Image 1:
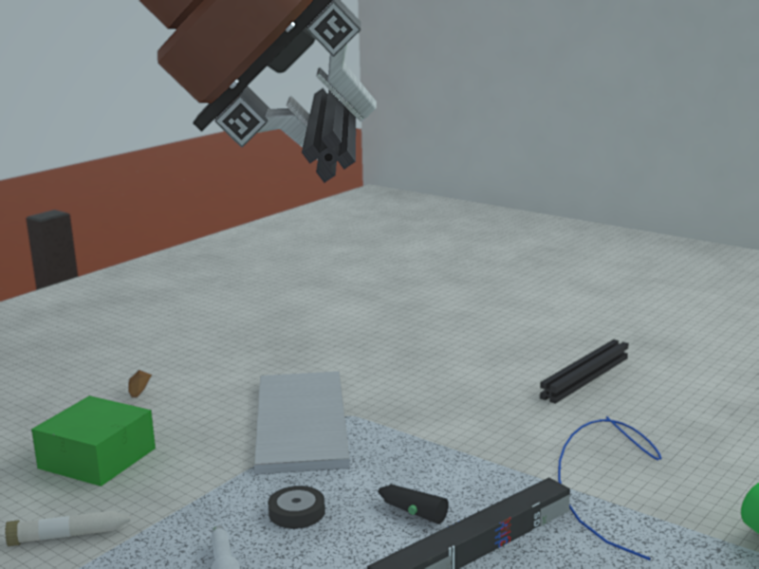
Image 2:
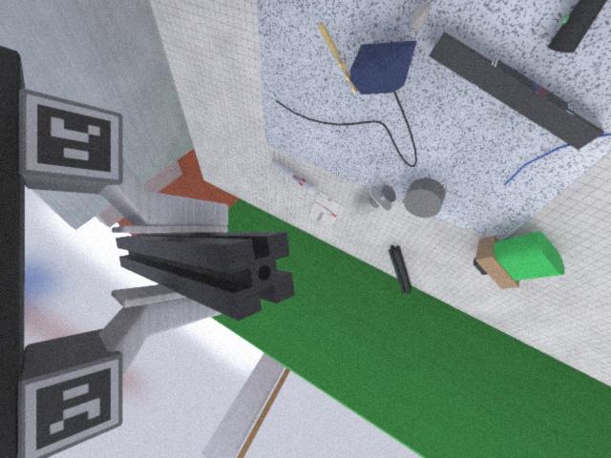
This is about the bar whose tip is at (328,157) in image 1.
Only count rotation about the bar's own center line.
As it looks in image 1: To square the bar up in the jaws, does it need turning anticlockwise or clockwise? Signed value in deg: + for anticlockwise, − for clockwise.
9
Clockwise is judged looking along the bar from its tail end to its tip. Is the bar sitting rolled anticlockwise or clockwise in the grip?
Anticlockwise
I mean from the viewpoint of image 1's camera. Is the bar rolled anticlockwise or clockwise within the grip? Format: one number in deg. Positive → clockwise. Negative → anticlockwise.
9
